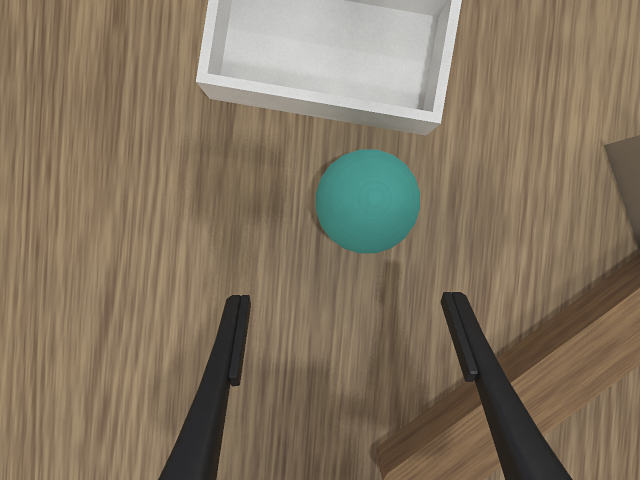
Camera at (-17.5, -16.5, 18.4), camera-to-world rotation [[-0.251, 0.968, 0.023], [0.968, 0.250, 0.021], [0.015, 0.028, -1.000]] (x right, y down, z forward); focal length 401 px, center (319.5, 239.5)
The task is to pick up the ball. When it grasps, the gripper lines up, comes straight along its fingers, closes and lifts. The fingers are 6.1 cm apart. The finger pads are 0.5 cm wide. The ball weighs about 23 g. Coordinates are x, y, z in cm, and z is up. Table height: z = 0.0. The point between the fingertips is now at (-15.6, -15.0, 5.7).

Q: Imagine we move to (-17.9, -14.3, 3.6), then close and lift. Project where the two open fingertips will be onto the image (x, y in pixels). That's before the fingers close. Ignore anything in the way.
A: (292, 233) and (457, 231)

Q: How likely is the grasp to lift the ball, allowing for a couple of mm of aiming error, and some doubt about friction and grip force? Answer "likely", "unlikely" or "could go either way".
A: unlikely

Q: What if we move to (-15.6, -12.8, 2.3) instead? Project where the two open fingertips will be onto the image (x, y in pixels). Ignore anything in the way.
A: (315, 297) and (465, 295)

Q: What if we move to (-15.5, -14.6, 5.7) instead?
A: (259, 305) and (450, 302)

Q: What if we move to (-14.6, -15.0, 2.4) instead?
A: (257, 307) and (409, 305)

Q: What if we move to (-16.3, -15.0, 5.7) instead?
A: (256, 276) and (447, 274)

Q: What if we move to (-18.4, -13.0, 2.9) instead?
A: (329, 229) and (486, 227)

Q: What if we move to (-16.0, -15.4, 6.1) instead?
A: (236, 284) and (434, 281)

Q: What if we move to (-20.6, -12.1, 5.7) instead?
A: (378, 169) and (569, 167)
